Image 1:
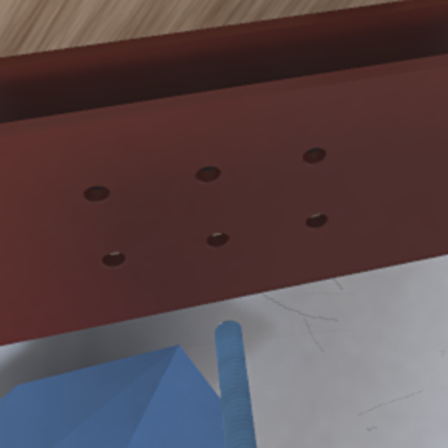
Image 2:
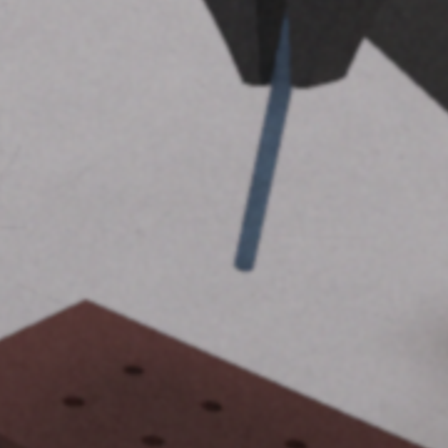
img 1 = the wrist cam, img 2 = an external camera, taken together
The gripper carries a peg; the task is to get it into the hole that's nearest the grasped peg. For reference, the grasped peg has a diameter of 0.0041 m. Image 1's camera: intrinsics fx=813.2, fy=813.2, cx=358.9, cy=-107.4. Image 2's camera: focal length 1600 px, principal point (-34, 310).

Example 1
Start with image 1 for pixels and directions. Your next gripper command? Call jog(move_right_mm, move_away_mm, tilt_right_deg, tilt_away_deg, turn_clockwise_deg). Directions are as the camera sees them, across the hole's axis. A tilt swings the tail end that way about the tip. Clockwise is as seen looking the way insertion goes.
jog(-1.0, 2.2, -1, 3, 0)

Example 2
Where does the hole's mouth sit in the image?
(208, 175)

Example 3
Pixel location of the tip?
(227, 326)

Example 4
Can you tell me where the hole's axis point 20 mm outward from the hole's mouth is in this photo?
(216, 274)

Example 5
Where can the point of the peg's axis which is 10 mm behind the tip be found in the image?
(234, 391)

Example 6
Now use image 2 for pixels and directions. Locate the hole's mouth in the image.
(211, 405)

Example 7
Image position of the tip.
(243, 269)

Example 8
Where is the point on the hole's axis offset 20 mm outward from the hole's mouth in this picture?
(225, 317)

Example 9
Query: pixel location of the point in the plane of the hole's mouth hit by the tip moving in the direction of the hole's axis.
(222, 403)

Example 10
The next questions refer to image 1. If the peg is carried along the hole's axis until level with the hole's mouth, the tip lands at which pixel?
(213, 167)
